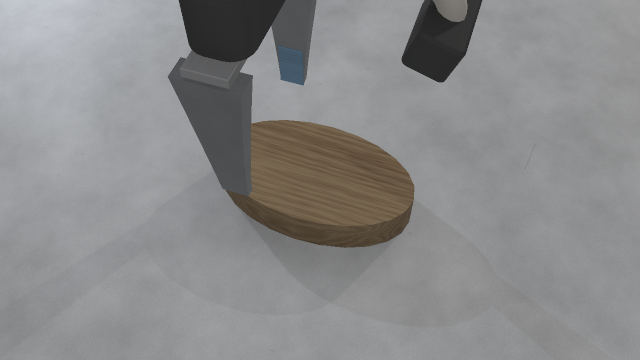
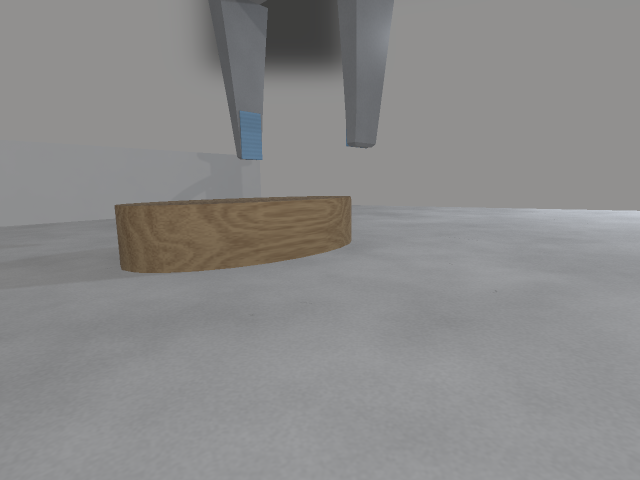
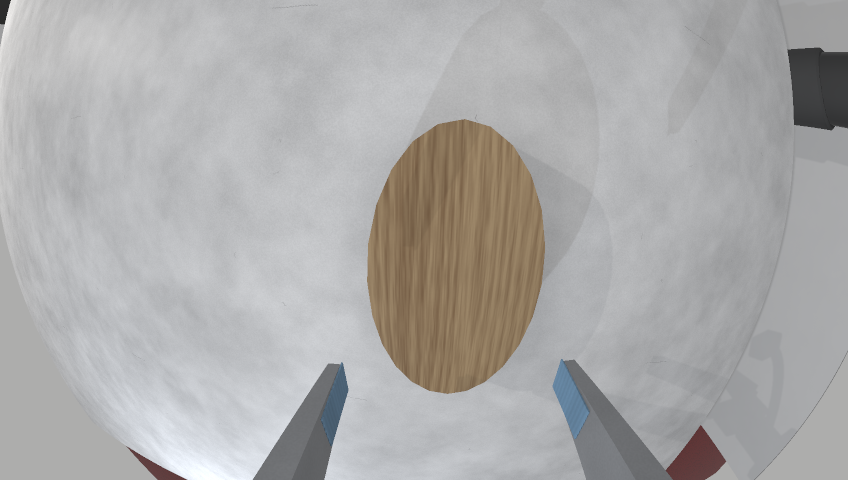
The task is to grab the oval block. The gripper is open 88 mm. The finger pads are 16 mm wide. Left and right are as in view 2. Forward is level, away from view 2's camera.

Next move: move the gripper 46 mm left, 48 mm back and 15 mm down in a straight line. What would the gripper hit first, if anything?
Nothing
